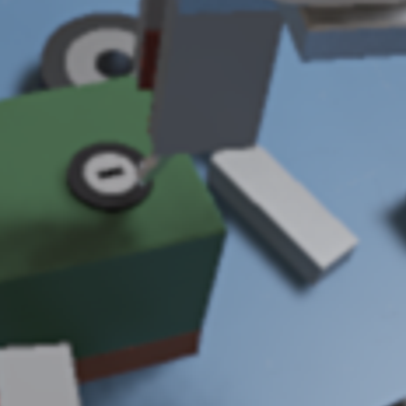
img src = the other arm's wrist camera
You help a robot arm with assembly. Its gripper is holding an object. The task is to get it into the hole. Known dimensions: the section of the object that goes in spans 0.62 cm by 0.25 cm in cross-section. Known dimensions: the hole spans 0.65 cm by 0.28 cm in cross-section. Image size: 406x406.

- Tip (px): (142,179)
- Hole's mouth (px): (110,173)
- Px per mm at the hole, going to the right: 4.2
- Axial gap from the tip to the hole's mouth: 0.59 cm
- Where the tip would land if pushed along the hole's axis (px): (139,195)

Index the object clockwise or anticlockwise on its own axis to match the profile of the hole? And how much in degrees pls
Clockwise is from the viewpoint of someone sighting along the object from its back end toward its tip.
Hard to tell from this view: probably between 44° clockwise and 2° clockwise. I'd look again from closer, or from another side.

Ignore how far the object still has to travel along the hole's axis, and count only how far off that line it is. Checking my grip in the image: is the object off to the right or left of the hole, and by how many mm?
Right, 7.4 mm

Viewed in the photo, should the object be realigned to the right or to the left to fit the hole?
Left

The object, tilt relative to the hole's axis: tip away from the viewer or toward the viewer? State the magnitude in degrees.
Hard to tell from this view: probably between 17° toward and 11° away. I'd look again from closer, or from another side.

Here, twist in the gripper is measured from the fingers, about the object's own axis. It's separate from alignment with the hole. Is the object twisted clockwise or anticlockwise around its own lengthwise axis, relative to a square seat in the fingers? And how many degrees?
Can't tell exactly from this view: somewhere between 9° anticlockwise and 50° anticlockwise. I'd look again from closer, or from another side.

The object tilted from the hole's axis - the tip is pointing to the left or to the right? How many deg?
18° left

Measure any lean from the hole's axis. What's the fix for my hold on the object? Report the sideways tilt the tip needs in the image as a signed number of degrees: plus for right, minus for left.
18°

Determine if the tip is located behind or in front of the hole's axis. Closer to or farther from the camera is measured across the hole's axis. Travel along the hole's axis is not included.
In front
